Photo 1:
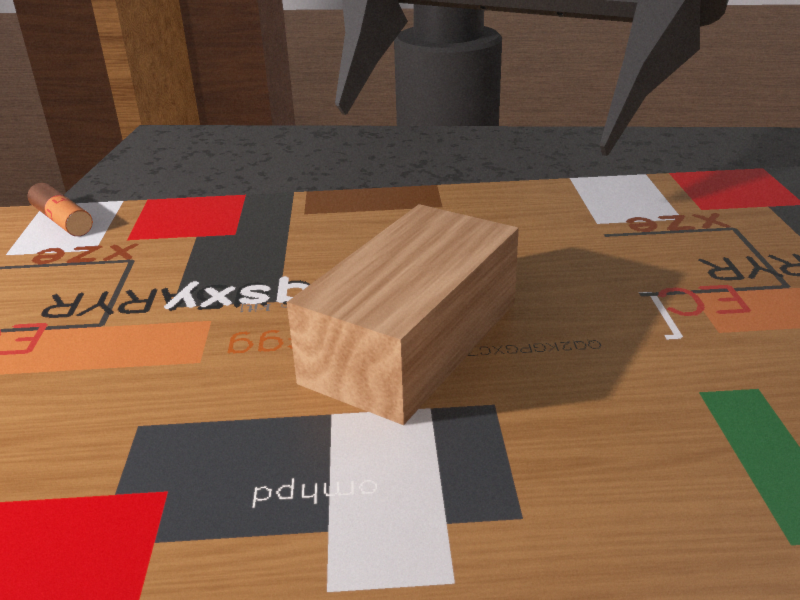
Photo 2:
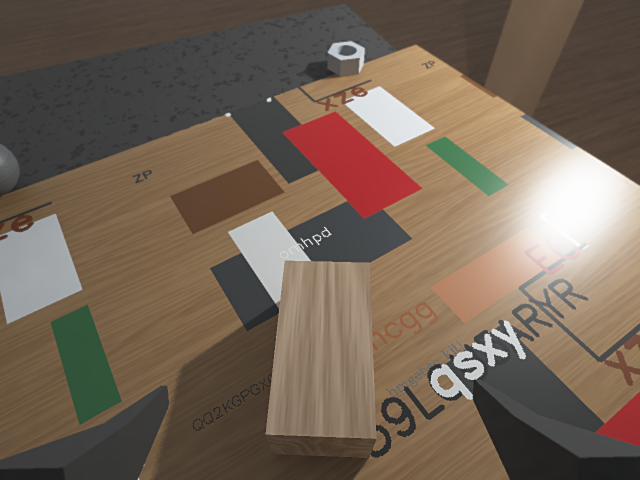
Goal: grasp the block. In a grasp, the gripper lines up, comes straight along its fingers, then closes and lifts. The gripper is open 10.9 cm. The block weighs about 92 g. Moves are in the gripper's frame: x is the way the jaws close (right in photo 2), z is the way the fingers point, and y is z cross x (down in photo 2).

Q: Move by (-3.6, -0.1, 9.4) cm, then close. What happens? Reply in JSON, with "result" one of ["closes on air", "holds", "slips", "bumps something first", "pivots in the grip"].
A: {"result": "bumps something first"}

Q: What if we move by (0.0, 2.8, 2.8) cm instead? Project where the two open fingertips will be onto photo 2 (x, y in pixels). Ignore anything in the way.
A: (195, 417) and (446, 412)

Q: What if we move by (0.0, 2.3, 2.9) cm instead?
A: (195, 406) and (446, 401)

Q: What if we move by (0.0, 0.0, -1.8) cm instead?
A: (149, 425) and (492, 419)

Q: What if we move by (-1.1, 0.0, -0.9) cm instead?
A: (124, 411) and (449, 404)
